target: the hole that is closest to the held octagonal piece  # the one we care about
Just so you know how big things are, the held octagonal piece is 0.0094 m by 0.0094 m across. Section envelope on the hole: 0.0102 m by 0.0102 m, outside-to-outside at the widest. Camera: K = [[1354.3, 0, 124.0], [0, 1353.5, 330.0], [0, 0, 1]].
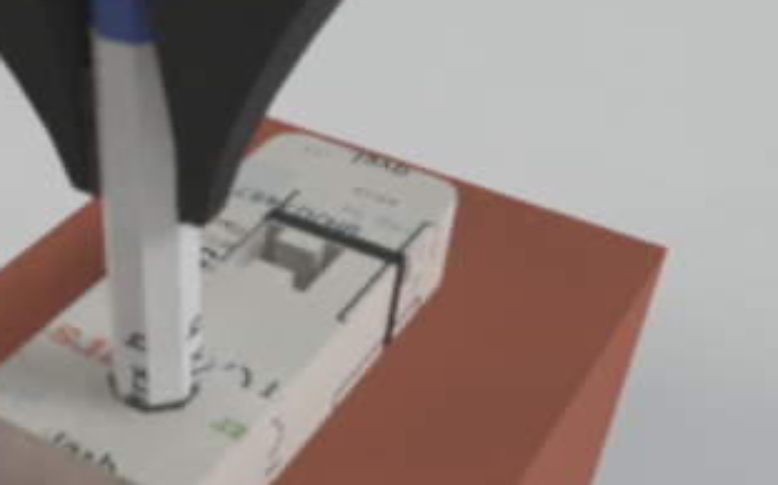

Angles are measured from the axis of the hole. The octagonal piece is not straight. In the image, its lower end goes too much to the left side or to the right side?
right
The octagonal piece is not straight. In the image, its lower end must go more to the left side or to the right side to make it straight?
left
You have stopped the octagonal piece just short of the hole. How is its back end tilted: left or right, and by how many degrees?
Left, 3.9°
